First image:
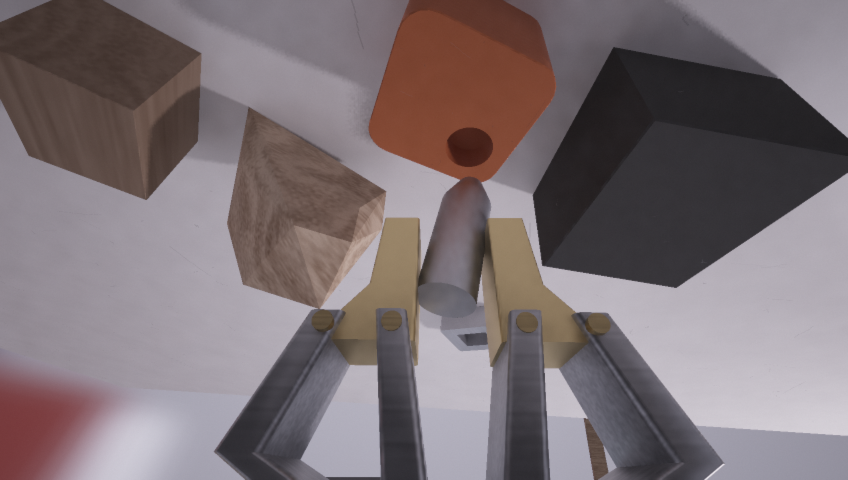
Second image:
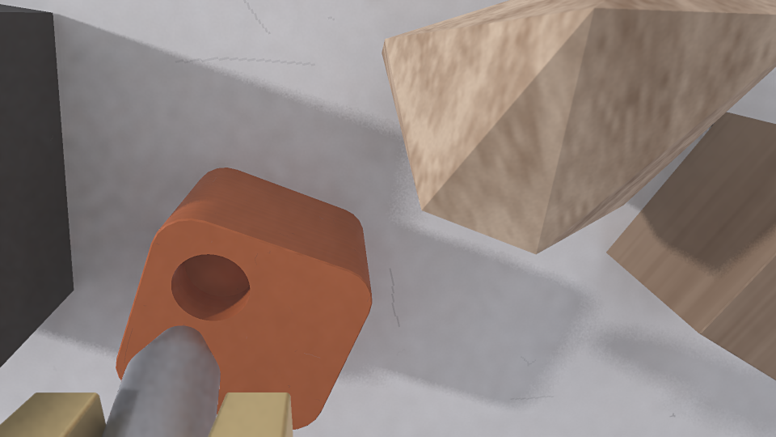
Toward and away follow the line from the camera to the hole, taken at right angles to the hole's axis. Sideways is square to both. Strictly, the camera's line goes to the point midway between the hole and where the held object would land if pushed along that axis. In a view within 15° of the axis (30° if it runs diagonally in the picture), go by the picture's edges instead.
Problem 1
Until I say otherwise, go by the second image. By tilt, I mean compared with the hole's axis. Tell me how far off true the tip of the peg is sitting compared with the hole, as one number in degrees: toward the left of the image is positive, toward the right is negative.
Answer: 8°
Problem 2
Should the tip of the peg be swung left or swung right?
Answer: It should be swung right.
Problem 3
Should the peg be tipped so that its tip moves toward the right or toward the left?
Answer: Its tip should move toward the right.
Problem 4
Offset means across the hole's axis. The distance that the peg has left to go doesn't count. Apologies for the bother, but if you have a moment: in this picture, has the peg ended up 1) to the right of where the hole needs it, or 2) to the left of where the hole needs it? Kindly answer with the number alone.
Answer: 2
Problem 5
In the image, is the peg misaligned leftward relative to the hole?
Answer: Yes
